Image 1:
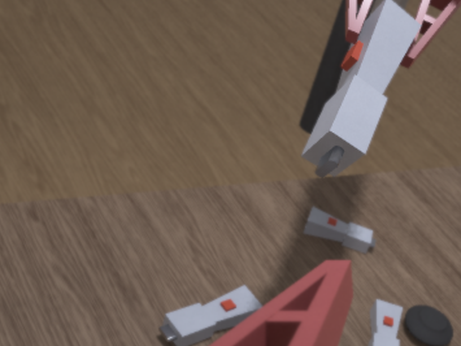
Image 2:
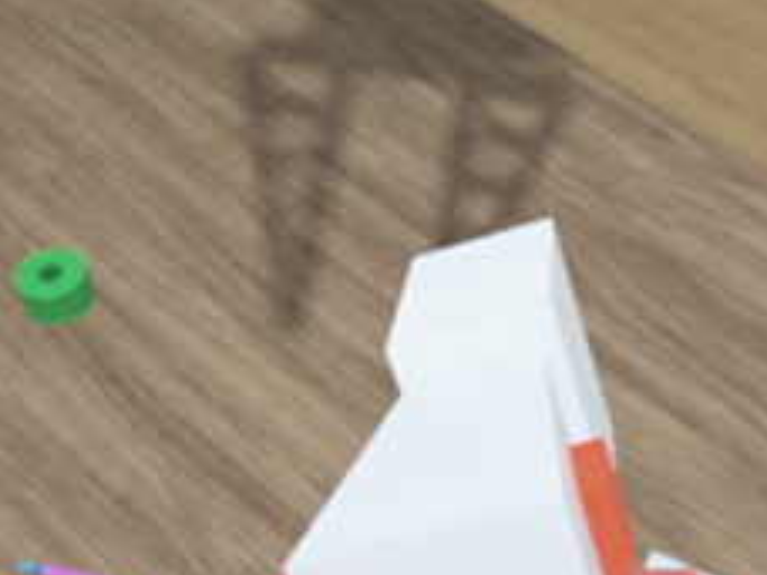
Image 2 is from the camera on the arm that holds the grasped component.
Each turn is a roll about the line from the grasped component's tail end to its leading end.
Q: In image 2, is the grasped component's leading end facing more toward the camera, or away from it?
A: Away
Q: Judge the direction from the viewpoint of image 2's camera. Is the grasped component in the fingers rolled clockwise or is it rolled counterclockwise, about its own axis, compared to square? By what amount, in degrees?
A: 17° counterclockwise
